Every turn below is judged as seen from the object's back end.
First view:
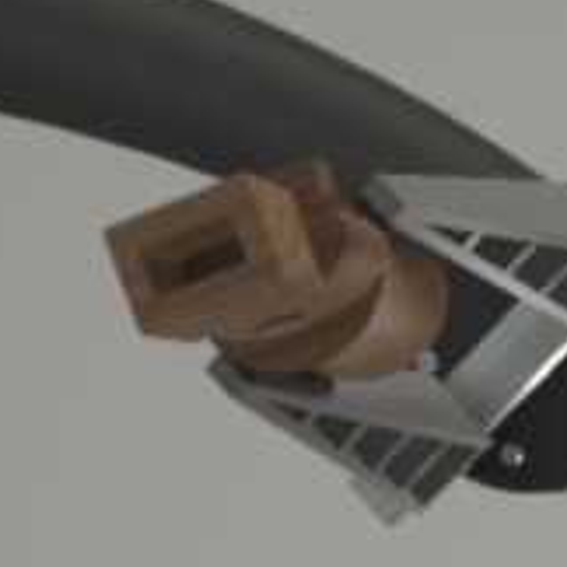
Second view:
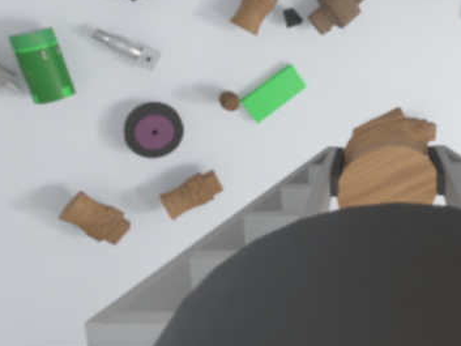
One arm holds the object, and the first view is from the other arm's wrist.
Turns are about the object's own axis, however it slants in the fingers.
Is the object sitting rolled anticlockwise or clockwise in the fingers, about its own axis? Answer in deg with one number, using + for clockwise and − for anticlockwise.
-25.7

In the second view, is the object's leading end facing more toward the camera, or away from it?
away

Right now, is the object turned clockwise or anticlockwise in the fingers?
anticlockwise
